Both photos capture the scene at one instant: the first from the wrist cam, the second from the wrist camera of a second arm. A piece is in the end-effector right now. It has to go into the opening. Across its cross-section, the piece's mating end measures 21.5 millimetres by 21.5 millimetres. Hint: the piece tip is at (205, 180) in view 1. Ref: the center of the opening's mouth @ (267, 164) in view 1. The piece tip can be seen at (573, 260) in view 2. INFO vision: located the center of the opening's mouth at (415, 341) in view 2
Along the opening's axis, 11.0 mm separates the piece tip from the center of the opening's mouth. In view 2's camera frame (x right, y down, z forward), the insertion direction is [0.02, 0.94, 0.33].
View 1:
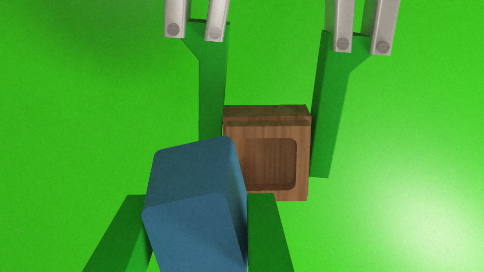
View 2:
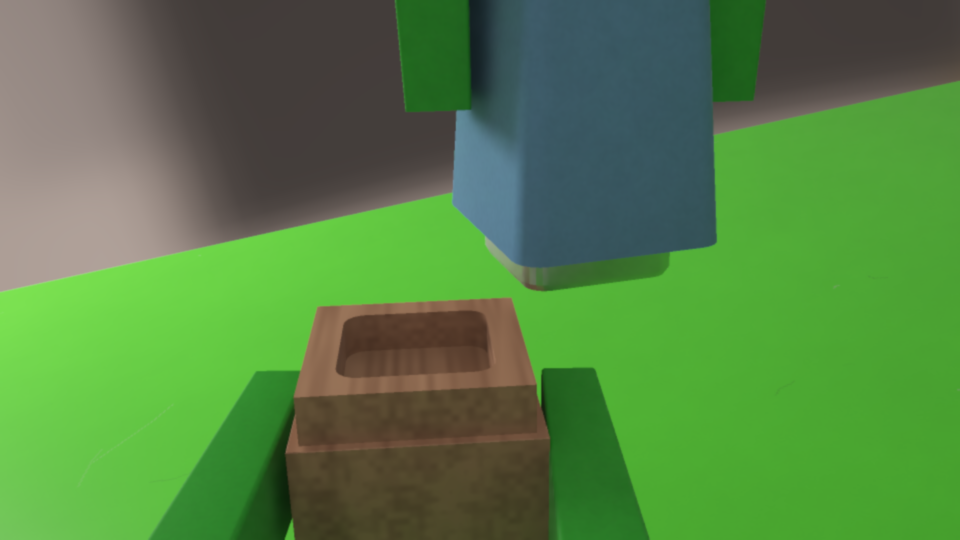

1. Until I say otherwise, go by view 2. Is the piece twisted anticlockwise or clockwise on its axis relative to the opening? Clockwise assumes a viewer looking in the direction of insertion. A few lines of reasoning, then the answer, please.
Across its tip, its midline runs from (506, 268) to (638, 252)
Matched to the opening, that would run from (503, 263) to (643, 257)
So it's rolled about 13° anticlockwise
So: anticlockwise

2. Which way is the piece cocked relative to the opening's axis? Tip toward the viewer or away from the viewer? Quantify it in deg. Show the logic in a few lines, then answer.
Tip at (573, 260)
30 mm back along its center line: (576, 47)
If it were straight, that would be at (576, 47)
The difference has a component of 0.1 px toward the viewer
At about 1.04 px/mm, that's 0.1 / 1.04 = 0.1 mm
Its back end leans asin(0.1 / 30) = 0° that way
So: 0°

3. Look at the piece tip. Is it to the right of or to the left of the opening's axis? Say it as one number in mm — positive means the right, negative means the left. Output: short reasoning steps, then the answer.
Tip at (573, 260), opening at (415, 341)
Gap along the axis ≈ 11.0 mm
Pushed straight in, it lands at (572, 330)
Its miss has a component of 157.0 px to the right
Scale that way ≈ 6.81 px/mm
Offset = 157.0 / 6.81 = 23.1 mm
So: 23.1

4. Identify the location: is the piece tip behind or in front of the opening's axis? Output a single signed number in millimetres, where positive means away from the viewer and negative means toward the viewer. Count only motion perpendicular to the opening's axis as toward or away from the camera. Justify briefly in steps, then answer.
View 2: tip at (573, 260), opening at (415, 341)
View 1: tip at (205, 180), opening at (267, 164)
Let g be the gap along the axis, d the offset away from view 2's camera, and s the offset to the right in view 2
s ≈ 23.1 mm
In view 2 it looks 10.4 mm out along the axis: 0.91 g + 0.41 d - 0.04 s = 10.4
In view 1 it looks 2.2 mm out along the axis: 0.4 g + 0.89 d - 0.21 s = 2.2
Solving: g = 11.1 mm, d = 2.9 mm
So: 2.9

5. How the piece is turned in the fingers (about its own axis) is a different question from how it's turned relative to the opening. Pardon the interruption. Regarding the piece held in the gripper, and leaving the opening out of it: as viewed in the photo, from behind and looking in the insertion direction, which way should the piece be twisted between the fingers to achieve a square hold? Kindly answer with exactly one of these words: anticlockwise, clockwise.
clockwise

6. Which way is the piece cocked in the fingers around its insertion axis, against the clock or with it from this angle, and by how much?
Against the clock, 13°
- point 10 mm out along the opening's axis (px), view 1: (269, 175)
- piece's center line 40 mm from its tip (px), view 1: (195, 242)
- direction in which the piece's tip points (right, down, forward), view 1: [-0.01, -0.33, 0.94]
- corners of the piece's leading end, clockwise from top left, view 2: (484, 247), (608, 233), (671, 274), (531, 293)
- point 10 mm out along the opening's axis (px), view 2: (412, 276)
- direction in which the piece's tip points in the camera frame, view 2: [0.02, 0.94, 0.33]
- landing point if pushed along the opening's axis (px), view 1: (207, 168)
